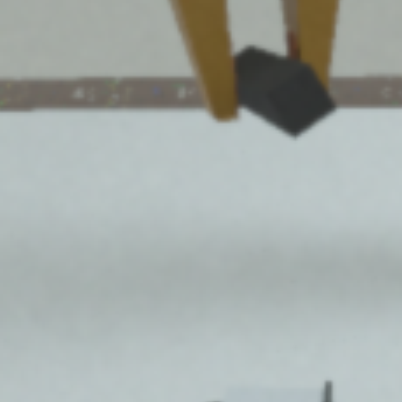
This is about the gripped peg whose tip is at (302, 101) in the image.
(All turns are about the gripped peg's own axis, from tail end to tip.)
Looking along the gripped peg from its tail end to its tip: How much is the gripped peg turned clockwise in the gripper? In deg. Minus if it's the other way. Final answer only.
27
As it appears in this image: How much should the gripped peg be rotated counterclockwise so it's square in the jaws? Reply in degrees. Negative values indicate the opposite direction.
-27
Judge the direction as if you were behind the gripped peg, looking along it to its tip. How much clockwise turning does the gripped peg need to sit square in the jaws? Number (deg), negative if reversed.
-27
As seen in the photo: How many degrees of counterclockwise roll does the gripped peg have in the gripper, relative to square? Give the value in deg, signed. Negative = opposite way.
27
